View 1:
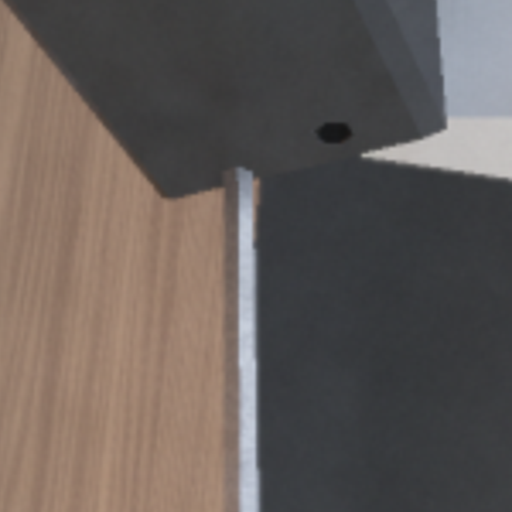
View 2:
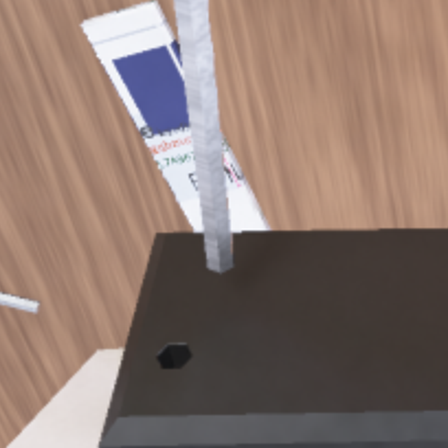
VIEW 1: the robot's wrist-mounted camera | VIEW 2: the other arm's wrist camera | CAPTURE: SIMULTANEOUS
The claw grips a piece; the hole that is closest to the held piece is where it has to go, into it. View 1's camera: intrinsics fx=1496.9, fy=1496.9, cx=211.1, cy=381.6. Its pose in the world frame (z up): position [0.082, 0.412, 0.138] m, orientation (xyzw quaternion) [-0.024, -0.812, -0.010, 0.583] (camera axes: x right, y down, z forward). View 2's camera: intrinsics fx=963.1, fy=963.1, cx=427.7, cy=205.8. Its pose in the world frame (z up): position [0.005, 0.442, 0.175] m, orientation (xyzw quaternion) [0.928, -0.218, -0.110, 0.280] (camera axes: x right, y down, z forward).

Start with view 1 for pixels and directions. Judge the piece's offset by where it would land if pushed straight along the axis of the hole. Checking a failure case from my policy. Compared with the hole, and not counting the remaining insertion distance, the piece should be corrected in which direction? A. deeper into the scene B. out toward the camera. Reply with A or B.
A

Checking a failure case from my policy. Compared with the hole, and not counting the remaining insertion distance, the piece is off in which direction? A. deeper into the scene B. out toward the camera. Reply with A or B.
B
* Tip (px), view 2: (221, 263)
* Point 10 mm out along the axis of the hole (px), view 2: (155, 291)
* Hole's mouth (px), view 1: (333, 133)
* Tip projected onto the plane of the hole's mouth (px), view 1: (237, 126)
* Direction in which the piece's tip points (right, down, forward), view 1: [0.00, -0.85, 0.52]

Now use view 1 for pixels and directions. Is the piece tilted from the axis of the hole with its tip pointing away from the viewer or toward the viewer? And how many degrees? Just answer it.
Away, 5°

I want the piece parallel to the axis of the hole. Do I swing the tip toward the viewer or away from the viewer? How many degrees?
Toward, 5°
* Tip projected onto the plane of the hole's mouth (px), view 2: (228, 298)
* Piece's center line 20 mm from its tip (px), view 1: (239, 358)
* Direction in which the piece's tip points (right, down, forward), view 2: [-0.07, 0.72, 0.69]
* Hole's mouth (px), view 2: (174, 355)

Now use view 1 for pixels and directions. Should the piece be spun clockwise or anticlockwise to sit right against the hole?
anticlockwise

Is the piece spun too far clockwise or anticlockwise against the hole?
clockwise
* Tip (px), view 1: (237, 175)
